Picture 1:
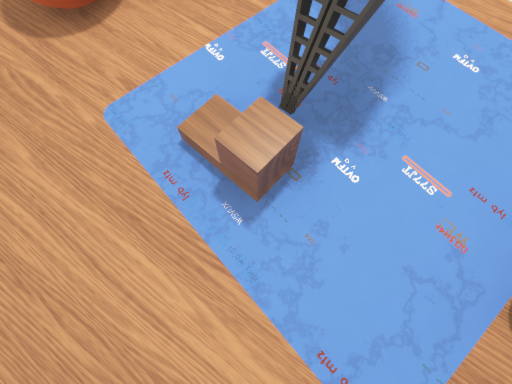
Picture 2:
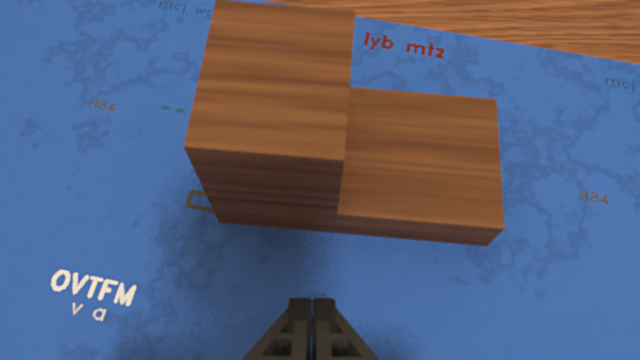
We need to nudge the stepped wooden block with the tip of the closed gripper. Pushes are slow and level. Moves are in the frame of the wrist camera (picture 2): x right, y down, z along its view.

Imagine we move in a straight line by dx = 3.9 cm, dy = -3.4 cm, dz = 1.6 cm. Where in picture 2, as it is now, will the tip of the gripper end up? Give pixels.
(437, 188)

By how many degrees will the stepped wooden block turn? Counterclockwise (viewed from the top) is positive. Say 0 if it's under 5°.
17

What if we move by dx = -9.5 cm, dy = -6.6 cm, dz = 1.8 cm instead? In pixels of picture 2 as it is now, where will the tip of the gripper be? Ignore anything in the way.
(16, 88)
